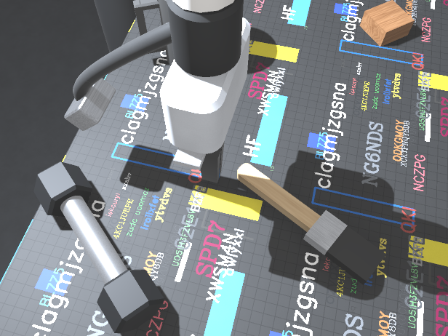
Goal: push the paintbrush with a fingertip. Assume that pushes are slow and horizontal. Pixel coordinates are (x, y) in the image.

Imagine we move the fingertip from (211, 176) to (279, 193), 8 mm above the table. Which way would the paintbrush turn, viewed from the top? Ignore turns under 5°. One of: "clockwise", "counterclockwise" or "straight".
clockwise
